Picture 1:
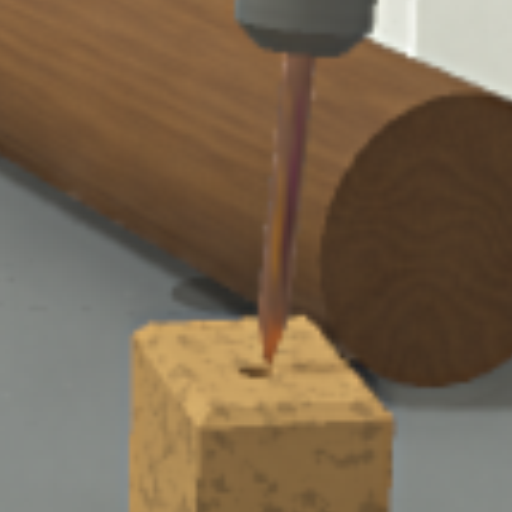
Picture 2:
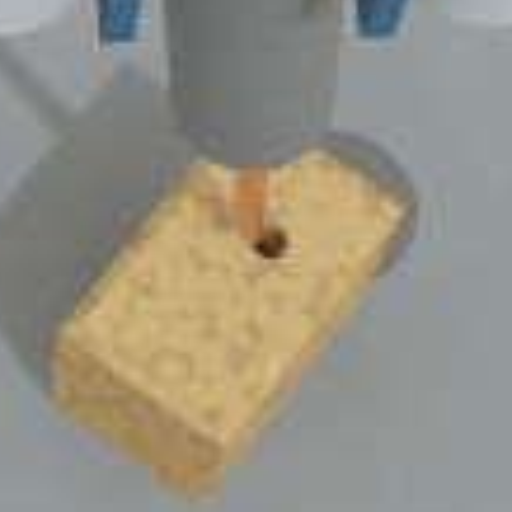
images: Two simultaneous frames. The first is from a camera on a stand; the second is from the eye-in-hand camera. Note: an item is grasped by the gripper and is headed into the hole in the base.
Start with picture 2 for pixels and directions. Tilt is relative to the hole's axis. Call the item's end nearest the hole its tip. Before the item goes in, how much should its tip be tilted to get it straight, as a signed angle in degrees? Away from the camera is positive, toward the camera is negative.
-2.5°

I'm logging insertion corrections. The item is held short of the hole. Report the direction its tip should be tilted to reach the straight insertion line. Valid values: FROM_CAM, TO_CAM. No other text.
TO_CAM

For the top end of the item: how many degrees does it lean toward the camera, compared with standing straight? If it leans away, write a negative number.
+2.5°

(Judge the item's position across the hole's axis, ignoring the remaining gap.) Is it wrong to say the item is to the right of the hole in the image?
Yes

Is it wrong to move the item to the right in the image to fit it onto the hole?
No

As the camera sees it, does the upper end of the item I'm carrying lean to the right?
No

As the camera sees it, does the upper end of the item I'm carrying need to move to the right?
Yes

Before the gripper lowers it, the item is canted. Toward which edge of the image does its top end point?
Left

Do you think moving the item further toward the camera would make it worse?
Yes

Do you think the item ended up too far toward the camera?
Yes

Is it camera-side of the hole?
Yes.
